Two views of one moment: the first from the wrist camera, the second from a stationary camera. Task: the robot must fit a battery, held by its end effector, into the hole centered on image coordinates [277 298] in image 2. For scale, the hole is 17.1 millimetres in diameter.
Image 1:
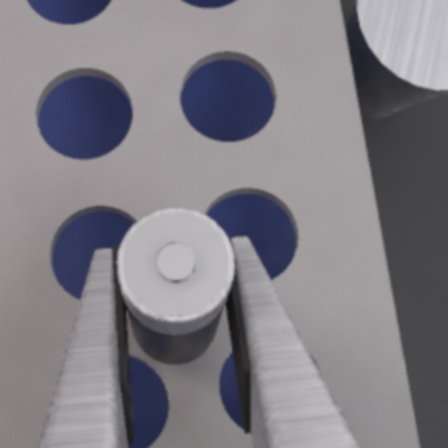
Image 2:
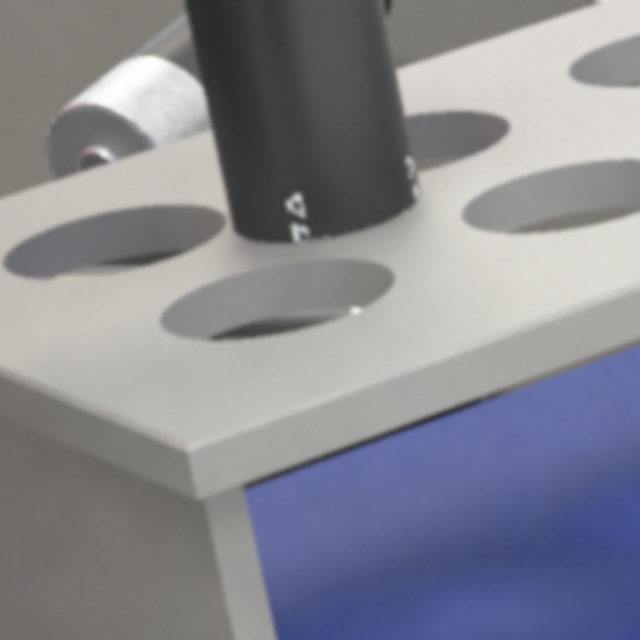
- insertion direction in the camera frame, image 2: [0.15, 0.91, 0.38]
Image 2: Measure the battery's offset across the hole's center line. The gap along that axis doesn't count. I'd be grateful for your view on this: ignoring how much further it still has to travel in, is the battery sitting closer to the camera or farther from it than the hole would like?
farther
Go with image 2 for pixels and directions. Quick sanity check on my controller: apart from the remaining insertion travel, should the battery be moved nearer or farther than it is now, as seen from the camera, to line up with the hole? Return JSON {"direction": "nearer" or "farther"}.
{"direction": "nearer"}
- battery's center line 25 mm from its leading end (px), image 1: x=175, y=297
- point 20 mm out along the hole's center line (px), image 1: x=283, y=374
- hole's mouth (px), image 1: x=270, y=385
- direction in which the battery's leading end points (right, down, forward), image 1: [-0.01, 0.25, 0.97]
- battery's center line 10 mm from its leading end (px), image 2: x=301, y=86
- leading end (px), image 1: x=174, y=322
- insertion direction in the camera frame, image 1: [-0.01, 0.25, 0.97]
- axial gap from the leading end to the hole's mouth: 0 mm
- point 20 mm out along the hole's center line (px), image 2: x=220, y=29
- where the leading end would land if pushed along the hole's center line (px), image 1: x=174, y=322
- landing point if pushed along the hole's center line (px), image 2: x=328, y=216
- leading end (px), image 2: x=327, y=214
